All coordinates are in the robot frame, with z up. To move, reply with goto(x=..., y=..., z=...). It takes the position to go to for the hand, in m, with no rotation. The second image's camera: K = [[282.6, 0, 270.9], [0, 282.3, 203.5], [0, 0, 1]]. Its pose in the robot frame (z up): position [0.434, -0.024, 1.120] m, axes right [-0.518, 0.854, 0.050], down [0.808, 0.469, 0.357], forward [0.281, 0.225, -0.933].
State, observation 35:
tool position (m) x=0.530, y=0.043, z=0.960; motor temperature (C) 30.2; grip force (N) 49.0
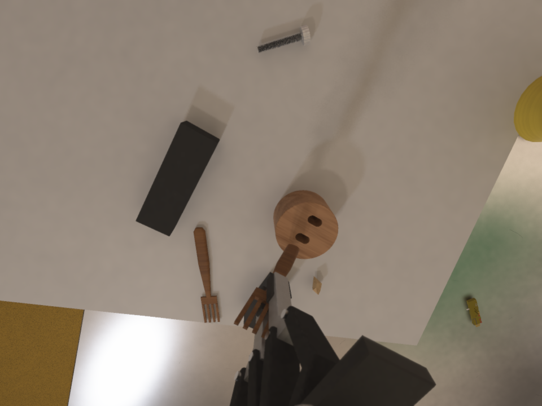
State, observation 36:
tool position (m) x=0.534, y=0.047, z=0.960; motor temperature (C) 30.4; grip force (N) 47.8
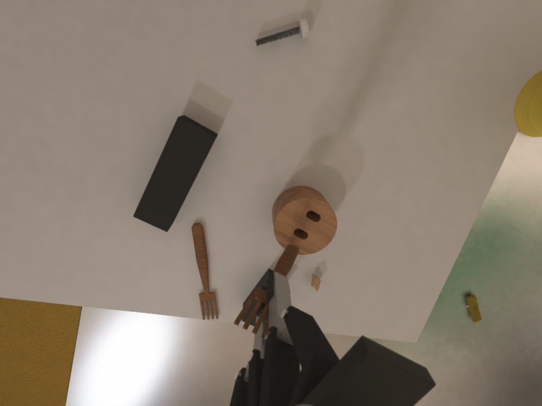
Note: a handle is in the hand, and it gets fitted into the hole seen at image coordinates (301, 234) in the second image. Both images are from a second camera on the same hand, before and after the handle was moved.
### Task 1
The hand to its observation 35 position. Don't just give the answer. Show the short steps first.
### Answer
Now at x=0.534, y=0.047, z=0.960
Move by x=-0.004, y=-0.004, z=0.000
x: 0.534 - 0.004 = 0.530
y: 0.047 - 0.004 = 0.043
z: 0.960 + 0.000 = 0.960
Answer: goto(x=0.530, y=0.043, z=0.960)
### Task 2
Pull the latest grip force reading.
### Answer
47.8 N
